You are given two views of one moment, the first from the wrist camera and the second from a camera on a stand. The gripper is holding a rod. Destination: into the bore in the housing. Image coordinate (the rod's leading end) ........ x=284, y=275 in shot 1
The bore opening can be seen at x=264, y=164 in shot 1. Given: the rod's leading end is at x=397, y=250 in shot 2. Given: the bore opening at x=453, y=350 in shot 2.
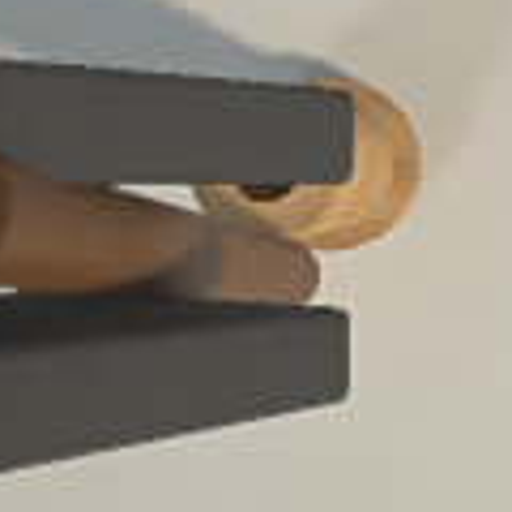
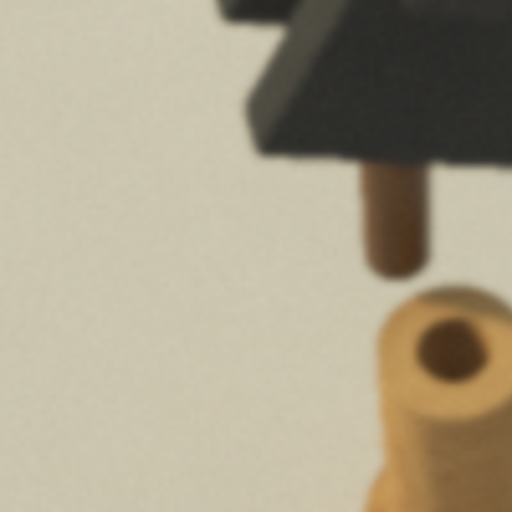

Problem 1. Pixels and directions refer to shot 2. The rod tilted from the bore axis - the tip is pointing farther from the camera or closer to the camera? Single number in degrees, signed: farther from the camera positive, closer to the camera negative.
6

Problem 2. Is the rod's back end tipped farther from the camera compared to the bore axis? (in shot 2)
No

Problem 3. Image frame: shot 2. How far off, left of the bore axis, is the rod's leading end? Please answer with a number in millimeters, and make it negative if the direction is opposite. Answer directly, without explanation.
3.9

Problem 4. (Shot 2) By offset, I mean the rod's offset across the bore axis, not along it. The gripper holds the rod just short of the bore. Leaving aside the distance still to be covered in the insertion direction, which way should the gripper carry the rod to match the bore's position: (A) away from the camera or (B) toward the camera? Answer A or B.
B
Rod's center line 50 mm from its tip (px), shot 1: x=43, y=229
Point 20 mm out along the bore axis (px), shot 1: x=191, y=163
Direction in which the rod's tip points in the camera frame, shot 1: [0.04, 0.14, 0.99]
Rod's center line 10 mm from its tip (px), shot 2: x=395, y=191
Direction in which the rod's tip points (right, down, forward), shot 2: [-0.06, 0.51, 0.86]
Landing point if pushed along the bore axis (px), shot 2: x=398, y=268
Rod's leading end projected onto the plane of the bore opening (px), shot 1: x=291, y=273
